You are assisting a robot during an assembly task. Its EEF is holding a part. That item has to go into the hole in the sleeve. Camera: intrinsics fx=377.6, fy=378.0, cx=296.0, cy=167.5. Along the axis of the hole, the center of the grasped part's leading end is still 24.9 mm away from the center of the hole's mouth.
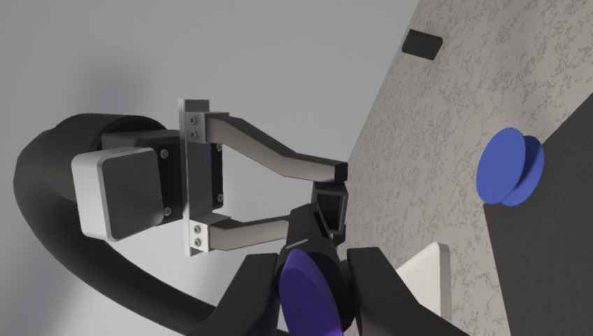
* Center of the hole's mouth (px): [328, 212]
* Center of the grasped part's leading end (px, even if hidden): [311, 224]
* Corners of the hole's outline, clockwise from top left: [318, 194], [343, 196], [339, 230], [314, 227]
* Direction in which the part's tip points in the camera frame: [0.03, -0.15, 0.99]
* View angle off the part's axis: 17°
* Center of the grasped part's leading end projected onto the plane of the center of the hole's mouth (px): [311, 203]
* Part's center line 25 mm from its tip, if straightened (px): [311, 255]

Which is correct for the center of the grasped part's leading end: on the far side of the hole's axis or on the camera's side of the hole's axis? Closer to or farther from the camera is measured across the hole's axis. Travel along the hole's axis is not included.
Camera's side

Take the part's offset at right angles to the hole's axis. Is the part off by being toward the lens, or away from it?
Toward the lens, 5.0 mm.

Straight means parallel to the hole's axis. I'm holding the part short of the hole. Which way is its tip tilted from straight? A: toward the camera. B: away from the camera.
B

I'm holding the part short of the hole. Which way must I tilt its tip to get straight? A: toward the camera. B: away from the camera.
A

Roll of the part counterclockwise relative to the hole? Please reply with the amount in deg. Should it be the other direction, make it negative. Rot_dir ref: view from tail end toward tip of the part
29

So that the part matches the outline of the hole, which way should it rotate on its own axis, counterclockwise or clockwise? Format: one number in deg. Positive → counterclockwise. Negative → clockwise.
-29

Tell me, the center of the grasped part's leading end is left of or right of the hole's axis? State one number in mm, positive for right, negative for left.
-7.5

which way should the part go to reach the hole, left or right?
right

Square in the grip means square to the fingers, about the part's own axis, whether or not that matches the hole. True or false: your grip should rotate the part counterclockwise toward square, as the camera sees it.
False

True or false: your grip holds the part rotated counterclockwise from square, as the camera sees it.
True

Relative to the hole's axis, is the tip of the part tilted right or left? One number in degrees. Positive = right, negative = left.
-1
